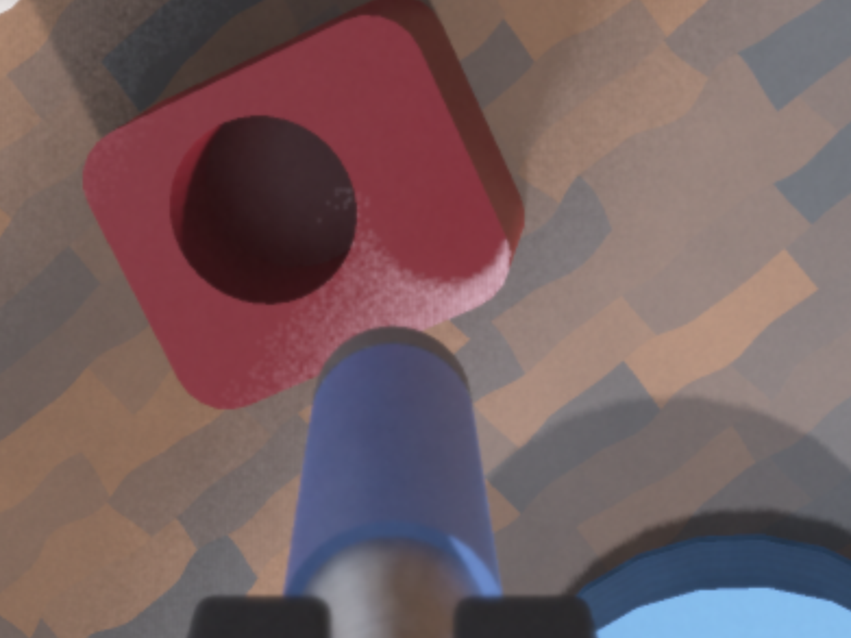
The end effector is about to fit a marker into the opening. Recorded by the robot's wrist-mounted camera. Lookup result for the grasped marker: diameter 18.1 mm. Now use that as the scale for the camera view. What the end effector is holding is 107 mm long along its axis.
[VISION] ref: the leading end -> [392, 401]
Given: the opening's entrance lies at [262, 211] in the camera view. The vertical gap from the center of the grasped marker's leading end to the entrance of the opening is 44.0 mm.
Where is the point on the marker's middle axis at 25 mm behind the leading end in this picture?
[392, 458]
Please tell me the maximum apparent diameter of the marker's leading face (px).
140 px
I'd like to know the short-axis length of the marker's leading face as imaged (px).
135 px
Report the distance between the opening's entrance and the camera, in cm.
28.1 cm
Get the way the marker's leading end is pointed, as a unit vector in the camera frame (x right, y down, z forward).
[0.00, -0.28, 0.96]
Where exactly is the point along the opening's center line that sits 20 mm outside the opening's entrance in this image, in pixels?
[232, 243]
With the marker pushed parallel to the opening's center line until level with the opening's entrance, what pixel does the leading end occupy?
[435, 308]
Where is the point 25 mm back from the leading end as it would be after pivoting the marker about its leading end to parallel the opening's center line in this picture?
[360, 469]
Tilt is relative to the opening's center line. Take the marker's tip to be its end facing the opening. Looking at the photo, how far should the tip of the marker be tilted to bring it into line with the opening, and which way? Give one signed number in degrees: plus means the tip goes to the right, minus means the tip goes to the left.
7.6°
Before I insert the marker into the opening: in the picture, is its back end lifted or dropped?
Lifted
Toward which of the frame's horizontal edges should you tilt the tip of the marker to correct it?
Toward the top edge
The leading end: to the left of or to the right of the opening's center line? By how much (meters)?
Right, 0.0235 m
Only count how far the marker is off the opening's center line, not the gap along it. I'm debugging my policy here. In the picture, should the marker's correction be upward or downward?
Upward
